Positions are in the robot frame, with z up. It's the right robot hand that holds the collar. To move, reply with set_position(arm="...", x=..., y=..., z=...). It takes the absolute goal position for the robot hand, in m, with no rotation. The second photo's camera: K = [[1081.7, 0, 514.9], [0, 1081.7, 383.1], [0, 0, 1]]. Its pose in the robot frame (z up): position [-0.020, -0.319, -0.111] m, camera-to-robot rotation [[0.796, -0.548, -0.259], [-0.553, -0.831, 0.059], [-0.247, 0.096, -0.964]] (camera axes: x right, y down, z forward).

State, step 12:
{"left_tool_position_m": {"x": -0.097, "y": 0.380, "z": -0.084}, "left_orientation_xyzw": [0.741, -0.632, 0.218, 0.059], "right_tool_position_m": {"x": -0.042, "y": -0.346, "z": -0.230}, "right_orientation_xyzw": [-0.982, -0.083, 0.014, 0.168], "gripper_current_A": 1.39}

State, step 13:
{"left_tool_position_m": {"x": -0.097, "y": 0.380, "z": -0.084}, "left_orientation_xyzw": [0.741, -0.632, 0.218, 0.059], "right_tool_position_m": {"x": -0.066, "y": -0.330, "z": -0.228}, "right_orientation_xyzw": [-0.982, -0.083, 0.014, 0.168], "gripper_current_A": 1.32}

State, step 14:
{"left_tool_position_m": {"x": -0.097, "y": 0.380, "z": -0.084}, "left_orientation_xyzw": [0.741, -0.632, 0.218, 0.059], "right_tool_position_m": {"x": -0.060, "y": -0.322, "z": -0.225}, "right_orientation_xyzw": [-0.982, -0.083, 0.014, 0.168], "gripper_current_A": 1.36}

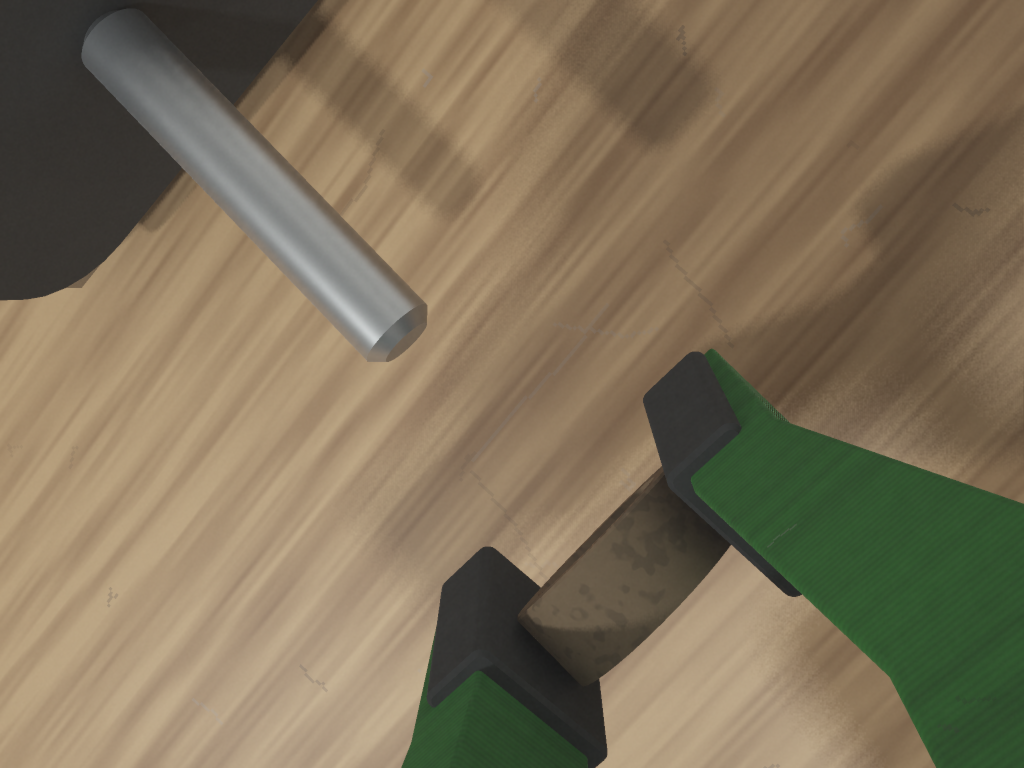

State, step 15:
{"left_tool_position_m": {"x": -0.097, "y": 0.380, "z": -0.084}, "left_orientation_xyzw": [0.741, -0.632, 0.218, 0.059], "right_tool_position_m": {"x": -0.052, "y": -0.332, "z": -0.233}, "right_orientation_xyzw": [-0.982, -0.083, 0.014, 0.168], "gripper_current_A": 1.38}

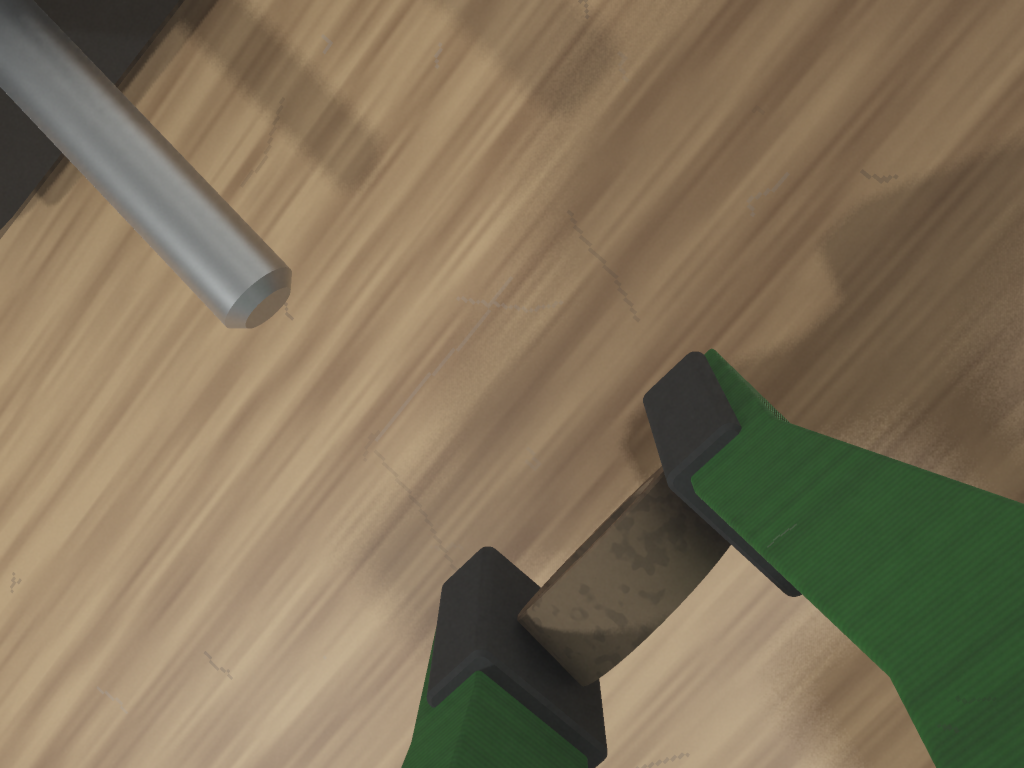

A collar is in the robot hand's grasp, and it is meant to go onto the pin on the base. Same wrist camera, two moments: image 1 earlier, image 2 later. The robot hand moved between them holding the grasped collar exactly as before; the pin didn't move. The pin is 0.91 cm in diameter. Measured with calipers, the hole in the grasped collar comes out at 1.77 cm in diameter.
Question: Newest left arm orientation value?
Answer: [0.741, -0.632, 0.218, 0.059]
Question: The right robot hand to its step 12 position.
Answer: set_position(arm="right", x=-0.042, y=-0.346, z=-0.230)
